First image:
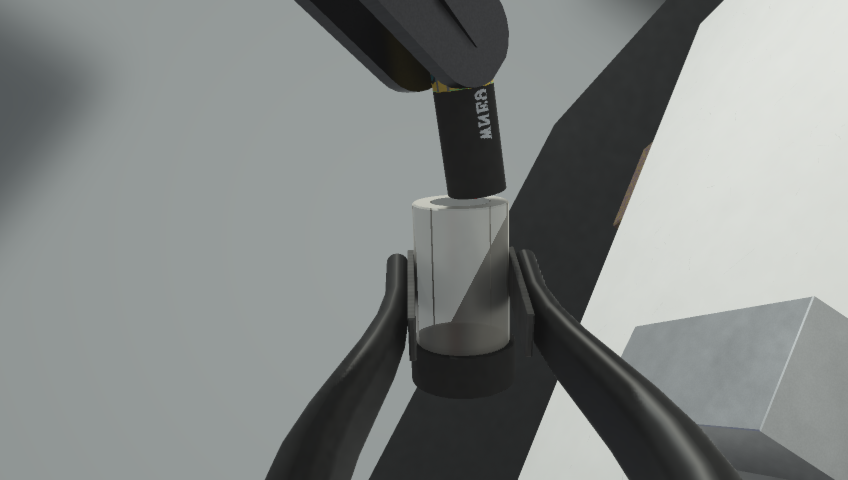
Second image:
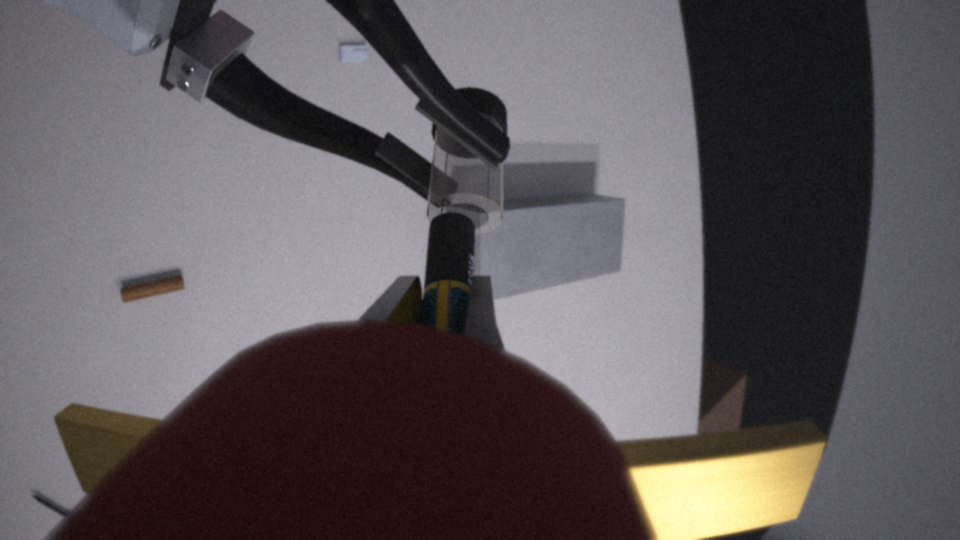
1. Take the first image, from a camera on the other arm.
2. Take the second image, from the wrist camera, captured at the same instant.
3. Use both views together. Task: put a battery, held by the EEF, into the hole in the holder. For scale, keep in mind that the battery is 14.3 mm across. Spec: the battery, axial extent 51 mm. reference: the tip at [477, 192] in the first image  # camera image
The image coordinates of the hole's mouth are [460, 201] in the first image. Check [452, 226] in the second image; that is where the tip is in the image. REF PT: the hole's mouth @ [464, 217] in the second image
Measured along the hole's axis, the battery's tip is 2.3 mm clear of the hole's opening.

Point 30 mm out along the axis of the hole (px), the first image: [457, 76]
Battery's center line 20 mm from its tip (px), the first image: [466, 110]
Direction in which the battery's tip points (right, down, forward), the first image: [0.15, 0.95, 0.28]
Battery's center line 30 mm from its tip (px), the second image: [447, 308]
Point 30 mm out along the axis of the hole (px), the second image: [459, 305]
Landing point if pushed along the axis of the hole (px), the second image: [452, 220]
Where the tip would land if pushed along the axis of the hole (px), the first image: [477, 201]
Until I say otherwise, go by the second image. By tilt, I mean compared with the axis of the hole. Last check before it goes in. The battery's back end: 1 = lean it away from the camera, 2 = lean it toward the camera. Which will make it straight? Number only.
1
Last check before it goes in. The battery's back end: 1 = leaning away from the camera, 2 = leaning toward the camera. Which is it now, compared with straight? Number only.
2
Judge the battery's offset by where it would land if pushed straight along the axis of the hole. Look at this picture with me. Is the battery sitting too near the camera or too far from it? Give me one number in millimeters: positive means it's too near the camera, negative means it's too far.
-2.5 mm
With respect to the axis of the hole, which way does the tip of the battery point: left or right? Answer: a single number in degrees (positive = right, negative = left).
-1
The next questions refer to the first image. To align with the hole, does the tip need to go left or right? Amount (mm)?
Left, 4.2 mm
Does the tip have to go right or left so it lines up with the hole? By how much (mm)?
Left, 4.2 mm
